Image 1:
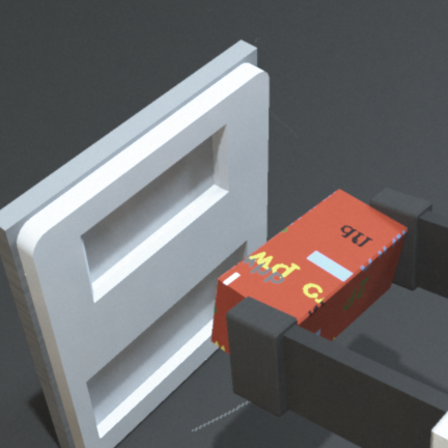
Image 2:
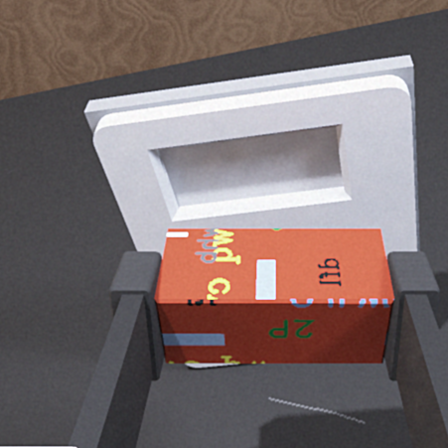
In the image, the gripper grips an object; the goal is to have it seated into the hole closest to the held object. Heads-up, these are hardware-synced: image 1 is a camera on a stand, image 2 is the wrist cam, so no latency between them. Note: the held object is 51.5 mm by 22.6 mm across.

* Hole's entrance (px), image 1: (161, 211)
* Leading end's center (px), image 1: (275, 261)
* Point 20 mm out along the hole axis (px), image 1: (214, 246)
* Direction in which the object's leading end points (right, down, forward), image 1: [-0.76, -0.48, 0.44]
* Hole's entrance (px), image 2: (252, 175)
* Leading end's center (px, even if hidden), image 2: (274, 259)
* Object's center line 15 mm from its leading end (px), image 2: (274, 305)
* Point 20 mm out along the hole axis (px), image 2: (249, 219)
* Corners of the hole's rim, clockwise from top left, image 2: (155, 154), (336, 130), (344, 195), (176, 215)
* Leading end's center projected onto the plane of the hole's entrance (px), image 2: (275, 173)
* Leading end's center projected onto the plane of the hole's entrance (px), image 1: (178, 199)
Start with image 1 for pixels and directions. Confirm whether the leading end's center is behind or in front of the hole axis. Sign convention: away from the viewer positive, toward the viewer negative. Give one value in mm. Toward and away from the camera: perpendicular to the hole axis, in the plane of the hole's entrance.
4
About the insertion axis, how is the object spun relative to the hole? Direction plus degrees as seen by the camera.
CW 9.3°
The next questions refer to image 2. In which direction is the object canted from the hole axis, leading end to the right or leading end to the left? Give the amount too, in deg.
0.3° left
